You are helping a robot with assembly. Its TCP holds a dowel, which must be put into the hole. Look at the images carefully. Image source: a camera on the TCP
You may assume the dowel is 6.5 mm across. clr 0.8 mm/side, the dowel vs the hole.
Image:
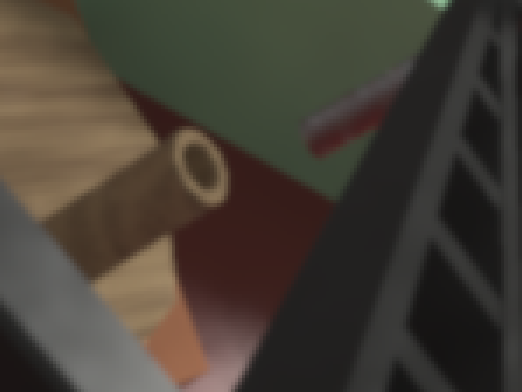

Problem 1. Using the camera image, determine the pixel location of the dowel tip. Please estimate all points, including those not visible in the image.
[312, 137]

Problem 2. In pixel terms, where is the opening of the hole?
[201, 165]

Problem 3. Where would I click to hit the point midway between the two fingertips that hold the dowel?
[512, 10]

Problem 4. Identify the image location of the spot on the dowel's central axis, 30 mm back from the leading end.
[483, 40]

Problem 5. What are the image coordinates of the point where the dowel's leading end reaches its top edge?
[302, 118]

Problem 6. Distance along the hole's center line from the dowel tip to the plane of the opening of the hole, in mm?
24.9 mm

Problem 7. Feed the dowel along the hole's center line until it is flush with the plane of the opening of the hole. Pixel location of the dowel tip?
[181, 221]

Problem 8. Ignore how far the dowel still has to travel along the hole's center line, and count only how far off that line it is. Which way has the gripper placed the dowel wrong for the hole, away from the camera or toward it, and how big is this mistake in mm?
Toward the camera, 11.8 mm.

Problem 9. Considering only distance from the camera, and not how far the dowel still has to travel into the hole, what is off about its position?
It is too close to the camera

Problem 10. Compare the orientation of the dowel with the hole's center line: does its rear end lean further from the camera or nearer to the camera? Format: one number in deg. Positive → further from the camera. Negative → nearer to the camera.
+0.9

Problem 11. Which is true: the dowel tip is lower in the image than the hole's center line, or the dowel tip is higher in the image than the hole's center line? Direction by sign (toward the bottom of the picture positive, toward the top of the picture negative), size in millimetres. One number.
+5.6

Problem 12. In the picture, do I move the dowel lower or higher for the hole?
Move it higher in the picture.
